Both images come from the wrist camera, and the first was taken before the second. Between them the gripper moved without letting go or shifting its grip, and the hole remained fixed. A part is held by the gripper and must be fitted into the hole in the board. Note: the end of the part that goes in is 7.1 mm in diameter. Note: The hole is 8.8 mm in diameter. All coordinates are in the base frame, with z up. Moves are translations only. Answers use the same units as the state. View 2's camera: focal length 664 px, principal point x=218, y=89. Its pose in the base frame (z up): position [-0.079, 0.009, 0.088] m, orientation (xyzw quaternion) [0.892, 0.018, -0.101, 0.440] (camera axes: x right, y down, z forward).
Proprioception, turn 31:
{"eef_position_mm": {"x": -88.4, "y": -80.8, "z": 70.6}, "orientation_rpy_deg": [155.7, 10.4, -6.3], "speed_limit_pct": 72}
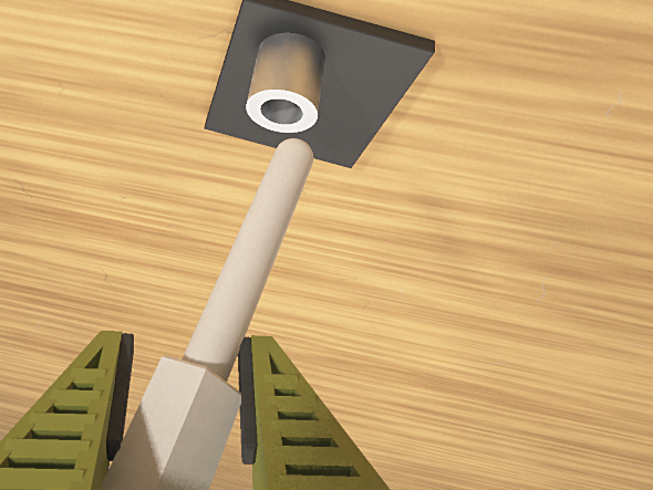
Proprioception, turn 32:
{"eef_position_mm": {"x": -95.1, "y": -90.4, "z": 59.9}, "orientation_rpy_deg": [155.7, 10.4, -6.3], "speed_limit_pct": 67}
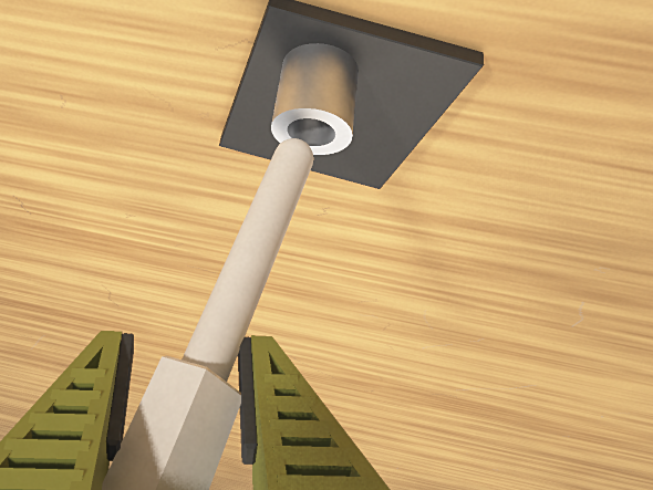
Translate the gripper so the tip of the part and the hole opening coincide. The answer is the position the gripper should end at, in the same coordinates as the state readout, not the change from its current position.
{"x": -93.3, "y": -89.1, "z": 58.0}

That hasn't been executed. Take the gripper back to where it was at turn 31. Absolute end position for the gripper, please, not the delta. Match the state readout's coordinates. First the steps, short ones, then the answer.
Now at {"x": -95.1, "y": -90.4, "z": 59.9}
Move by {"x": 6.7, "y": 9.6, "z": 10.7}
x: -95.1 + 6.7 = -88.4
y: -90.4 + 9.6 = -80.8
z: 59.9 + 10.7 = 70.6
Answer: {"x": -88.4, "y": -80.8, "z": 70.6}

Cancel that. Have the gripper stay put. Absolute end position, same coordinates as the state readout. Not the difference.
{"x": -95.1, "y": -90.4, "z": 59.9}
